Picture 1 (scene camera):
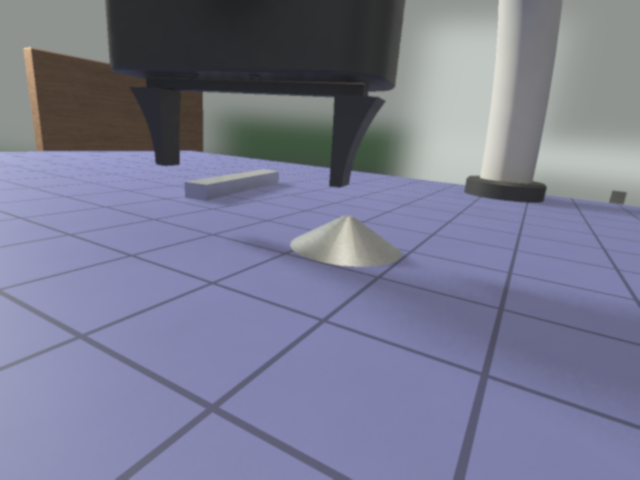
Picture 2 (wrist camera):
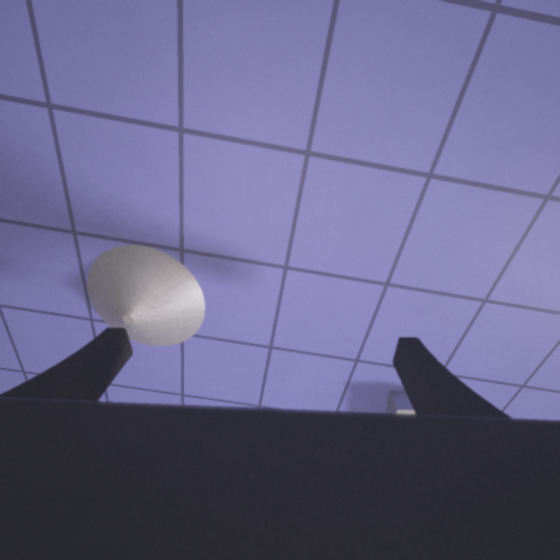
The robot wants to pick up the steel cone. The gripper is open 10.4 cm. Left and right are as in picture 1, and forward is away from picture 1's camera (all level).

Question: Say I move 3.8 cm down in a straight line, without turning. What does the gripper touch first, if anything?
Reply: The steel cone
